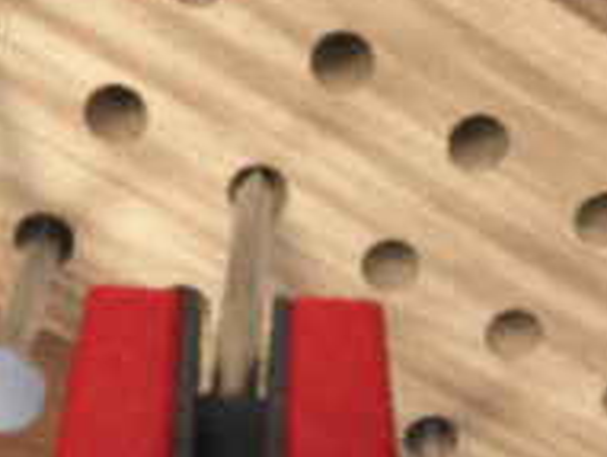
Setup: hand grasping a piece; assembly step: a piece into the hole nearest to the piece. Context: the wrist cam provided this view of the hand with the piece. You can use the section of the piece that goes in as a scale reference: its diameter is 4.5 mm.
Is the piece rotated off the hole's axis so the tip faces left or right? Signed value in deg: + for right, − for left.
1

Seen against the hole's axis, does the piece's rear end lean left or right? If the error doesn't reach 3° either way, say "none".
none

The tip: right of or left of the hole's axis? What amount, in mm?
0.3 mm left

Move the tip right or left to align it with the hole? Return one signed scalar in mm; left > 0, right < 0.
-0.3

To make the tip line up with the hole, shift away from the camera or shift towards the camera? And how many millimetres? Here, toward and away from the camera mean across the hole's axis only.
3.2 mm away

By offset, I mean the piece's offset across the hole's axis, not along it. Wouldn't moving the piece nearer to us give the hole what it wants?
No

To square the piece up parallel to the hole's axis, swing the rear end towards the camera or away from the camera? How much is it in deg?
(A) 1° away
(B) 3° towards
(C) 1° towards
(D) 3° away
B

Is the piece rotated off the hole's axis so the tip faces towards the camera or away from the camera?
towards

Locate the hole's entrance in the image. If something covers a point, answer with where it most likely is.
x=258, y=193

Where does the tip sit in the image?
x=256, y=173

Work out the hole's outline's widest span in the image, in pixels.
63

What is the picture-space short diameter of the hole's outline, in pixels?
57

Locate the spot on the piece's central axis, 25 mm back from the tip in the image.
x=245, y=288

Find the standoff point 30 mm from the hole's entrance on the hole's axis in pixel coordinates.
x=251, y=321

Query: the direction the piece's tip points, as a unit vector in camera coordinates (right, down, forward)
[-0.01, -0.59, 0.81]

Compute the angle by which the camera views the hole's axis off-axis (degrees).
25

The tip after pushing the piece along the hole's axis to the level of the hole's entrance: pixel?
x=257, y=167

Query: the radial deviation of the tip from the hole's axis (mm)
3.2
